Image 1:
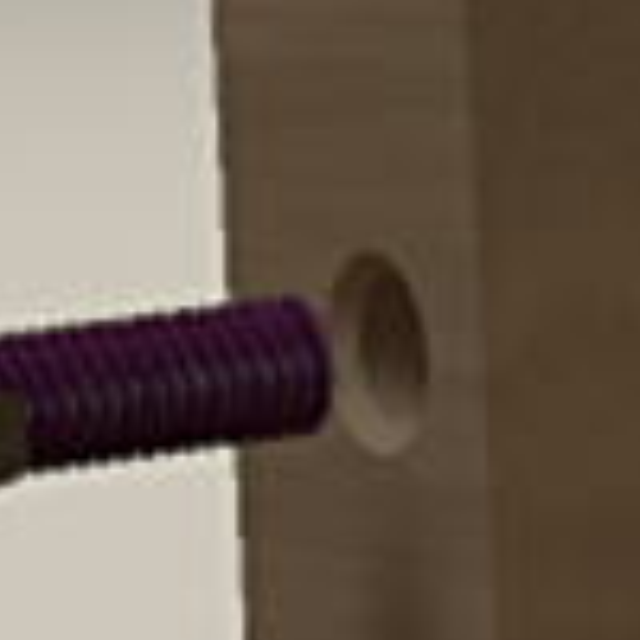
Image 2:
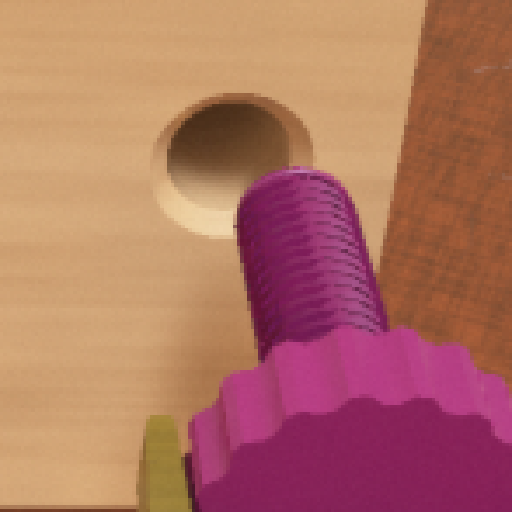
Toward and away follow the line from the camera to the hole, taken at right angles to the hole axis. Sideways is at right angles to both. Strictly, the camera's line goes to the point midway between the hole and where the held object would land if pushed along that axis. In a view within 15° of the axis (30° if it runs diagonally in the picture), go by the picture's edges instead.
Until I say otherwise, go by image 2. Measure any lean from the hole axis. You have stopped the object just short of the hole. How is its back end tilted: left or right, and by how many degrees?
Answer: Left, 4°
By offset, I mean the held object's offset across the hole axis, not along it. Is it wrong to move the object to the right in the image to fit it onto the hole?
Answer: Yes
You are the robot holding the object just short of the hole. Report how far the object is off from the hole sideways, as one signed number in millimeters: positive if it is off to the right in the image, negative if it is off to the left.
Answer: +4.1 mm
